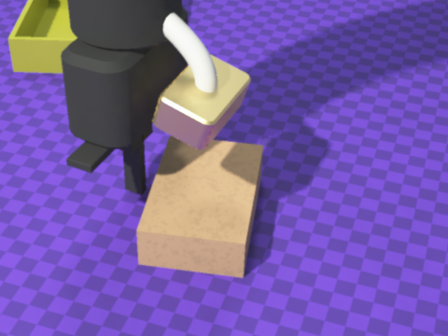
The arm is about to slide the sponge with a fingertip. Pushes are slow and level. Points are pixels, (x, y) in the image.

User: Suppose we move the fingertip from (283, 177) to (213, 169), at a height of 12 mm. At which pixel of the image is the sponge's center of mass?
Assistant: (203, 202)

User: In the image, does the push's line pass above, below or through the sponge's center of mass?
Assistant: Above it

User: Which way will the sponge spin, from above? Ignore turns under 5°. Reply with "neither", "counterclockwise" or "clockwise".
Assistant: counterclockwise
